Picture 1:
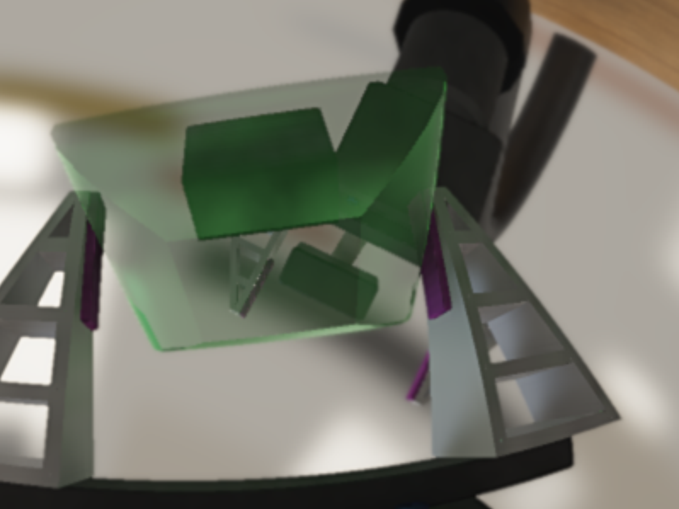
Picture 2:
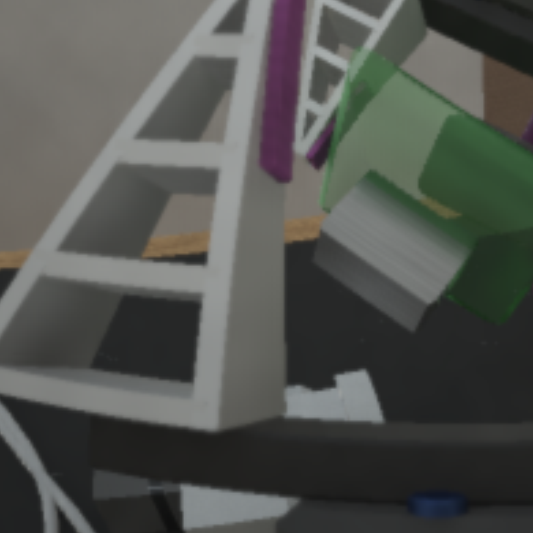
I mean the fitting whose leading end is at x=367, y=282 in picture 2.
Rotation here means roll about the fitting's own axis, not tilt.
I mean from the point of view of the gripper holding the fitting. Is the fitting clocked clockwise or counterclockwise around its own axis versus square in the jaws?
counterclockwise
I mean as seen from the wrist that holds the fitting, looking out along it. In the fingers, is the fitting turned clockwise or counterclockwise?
counterclockwise
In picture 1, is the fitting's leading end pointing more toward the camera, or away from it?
away
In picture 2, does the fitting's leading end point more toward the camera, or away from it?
toward
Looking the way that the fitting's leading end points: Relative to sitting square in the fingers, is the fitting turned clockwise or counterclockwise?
counterclockwise
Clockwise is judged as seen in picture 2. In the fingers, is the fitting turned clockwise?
yes
